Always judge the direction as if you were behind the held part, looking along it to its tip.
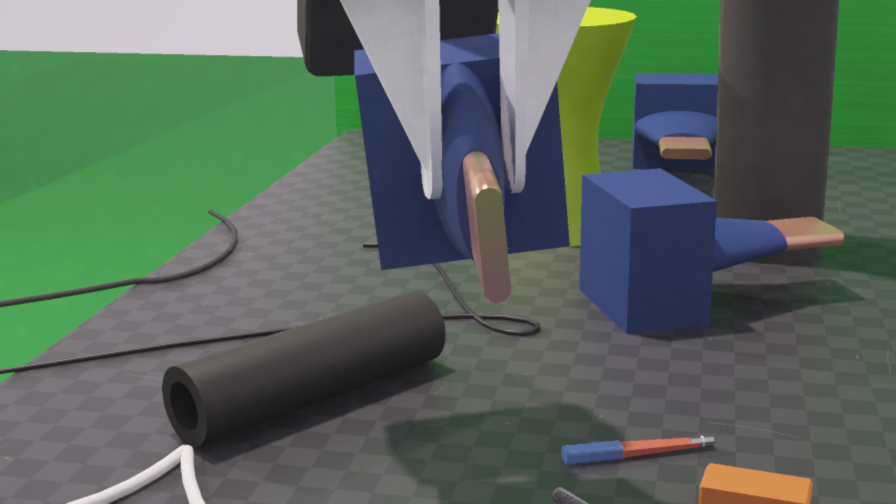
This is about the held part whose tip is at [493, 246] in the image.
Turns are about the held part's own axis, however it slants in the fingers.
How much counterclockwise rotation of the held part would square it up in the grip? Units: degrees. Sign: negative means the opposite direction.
6

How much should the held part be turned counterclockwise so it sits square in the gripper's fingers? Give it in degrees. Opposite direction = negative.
6
